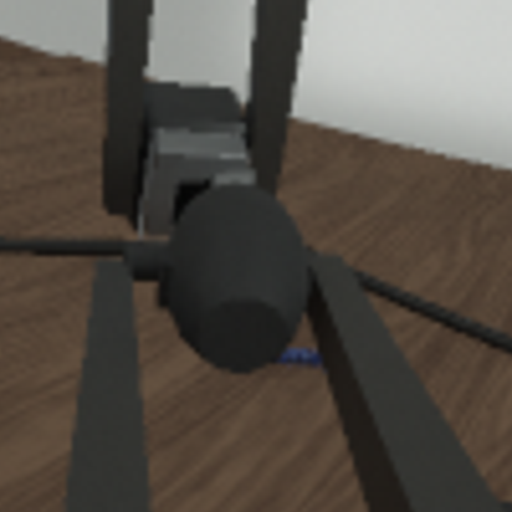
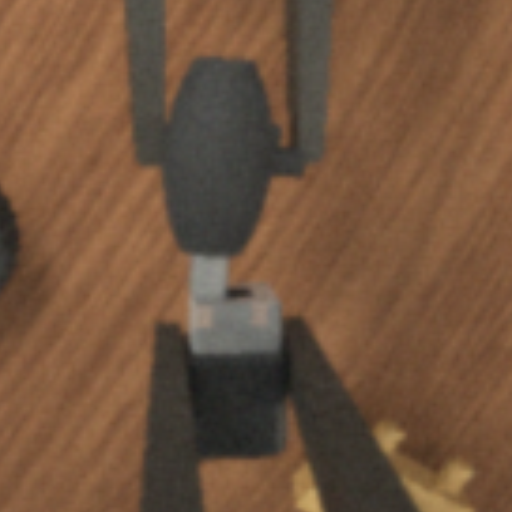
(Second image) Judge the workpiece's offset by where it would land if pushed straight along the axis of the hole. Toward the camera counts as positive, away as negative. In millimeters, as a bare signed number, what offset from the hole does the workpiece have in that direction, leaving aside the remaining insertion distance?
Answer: 3.2
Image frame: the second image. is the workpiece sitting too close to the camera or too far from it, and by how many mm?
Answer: too close to the camera, 3.2 mm
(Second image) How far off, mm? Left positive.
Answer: 4.9 mm
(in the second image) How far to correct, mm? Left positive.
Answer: -4.9 mm
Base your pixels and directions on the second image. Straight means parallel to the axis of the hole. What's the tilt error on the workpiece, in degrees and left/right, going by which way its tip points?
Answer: 4° left
